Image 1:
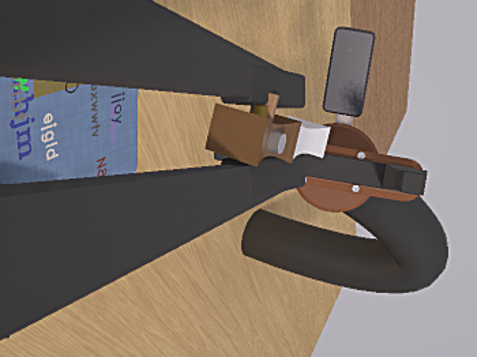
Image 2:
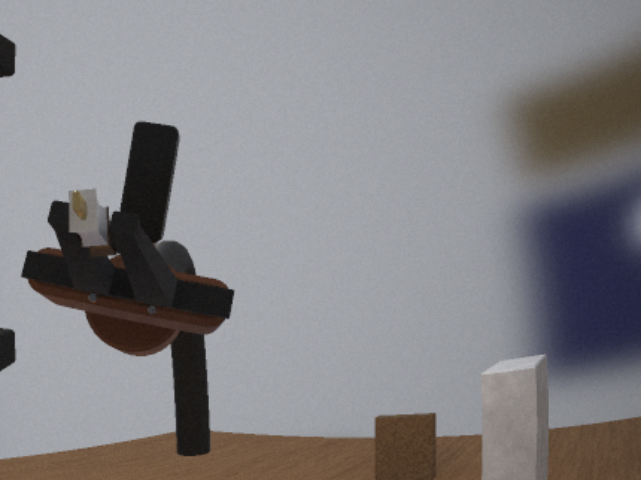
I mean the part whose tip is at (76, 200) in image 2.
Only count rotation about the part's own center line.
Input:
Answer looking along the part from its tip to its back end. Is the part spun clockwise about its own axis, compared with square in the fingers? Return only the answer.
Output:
No
